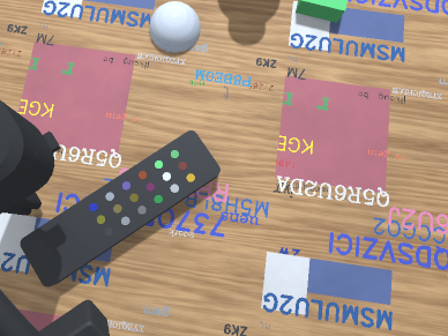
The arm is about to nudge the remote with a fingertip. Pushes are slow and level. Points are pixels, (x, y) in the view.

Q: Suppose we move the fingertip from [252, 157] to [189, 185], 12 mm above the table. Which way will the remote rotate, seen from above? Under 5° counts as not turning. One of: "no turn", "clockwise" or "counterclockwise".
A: no turn
